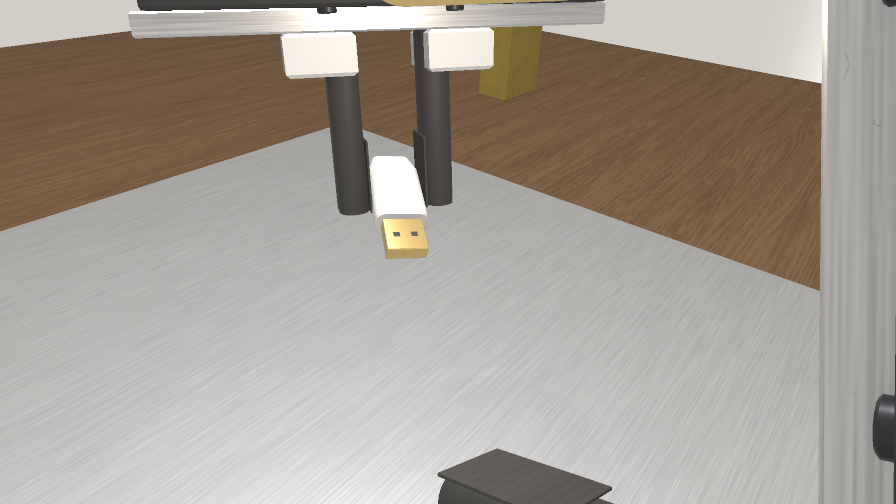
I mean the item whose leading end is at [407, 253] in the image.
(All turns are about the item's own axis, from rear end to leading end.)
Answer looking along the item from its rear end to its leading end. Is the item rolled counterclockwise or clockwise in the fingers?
counterclockwise
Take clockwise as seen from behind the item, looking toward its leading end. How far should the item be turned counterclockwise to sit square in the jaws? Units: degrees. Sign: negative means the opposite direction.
-5
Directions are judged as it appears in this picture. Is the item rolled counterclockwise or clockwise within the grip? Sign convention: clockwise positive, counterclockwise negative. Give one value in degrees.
5
